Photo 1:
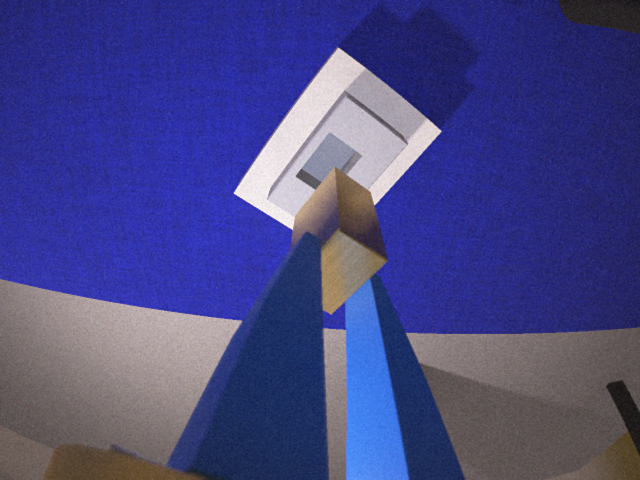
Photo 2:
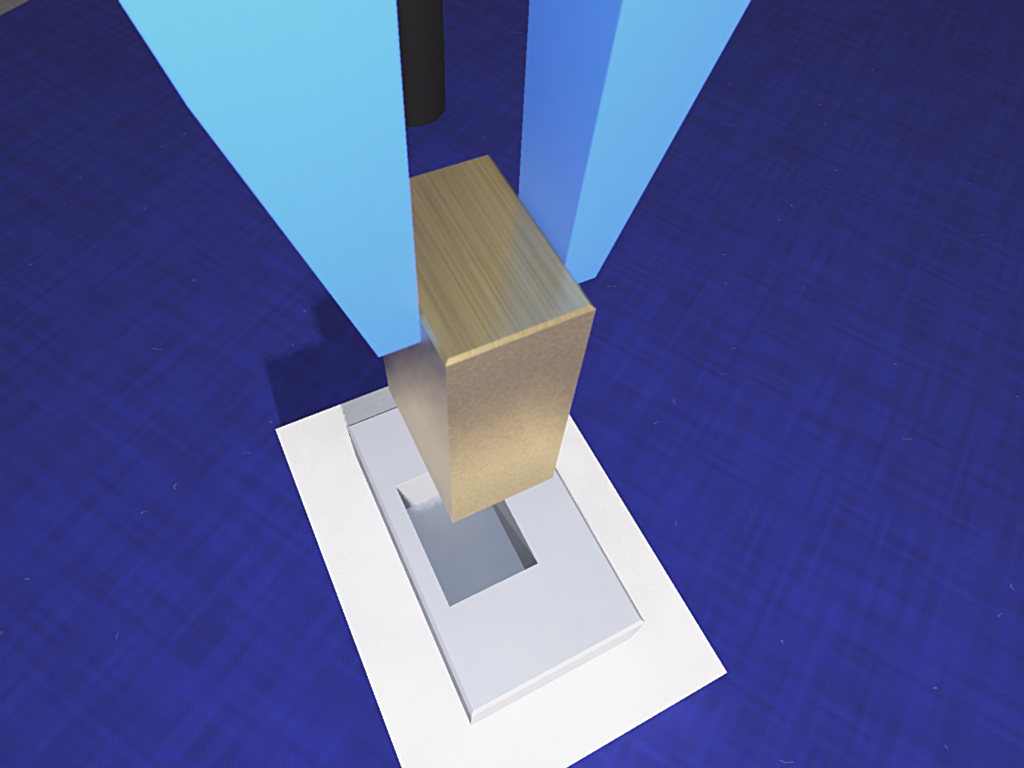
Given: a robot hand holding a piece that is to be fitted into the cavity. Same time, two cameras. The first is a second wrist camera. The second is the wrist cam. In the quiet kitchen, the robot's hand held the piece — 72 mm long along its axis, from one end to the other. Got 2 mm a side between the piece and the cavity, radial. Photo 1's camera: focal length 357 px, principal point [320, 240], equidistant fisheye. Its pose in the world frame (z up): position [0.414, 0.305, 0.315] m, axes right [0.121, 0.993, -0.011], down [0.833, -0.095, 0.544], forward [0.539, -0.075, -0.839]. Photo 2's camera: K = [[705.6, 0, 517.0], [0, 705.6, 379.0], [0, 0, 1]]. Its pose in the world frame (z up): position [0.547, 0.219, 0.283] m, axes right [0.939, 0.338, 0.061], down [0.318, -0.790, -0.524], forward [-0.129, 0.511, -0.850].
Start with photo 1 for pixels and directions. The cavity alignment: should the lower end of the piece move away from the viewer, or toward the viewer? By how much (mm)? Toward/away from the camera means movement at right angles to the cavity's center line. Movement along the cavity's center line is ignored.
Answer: Toward, 0.3 mm

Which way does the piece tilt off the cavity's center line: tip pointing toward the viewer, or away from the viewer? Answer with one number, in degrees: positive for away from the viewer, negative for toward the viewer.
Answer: 0
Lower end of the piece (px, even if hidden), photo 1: [332, 203]
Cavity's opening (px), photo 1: [328, 166]
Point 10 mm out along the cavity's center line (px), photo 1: [328, 170]
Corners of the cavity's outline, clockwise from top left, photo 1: [329, 131], [362, 155], [327, 197], [295, 176]
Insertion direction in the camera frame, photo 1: [0.01, -0.54, 0.84]
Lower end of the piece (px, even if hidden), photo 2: [468, 433]
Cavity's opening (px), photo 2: [465, 523]
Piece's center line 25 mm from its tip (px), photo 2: [468, 384]
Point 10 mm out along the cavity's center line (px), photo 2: [465, 513]
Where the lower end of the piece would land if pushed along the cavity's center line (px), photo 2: [468, 519]
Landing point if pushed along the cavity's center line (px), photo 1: [330, 166]

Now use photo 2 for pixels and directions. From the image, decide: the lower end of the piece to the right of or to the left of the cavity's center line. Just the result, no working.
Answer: Right

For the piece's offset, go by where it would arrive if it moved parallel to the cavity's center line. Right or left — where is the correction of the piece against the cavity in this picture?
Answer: Left

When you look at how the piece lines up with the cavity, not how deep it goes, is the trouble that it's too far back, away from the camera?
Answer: Yes

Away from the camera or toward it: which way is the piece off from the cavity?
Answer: away
